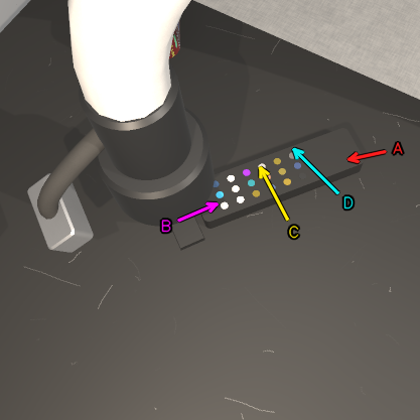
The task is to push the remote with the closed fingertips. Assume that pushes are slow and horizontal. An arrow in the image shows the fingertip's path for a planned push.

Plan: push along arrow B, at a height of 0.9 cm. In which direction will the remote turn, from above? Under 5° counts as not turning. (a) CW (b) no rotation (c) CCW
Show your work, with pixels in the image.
The push goes from (179, 220) to (216, 204).
In the image, it goes mostly right.
The center of mass is at (278, 177).
The push's line passes through the center of mass.
Pushing right, through the center of mass, slides it with almost no turn.
Answer: b
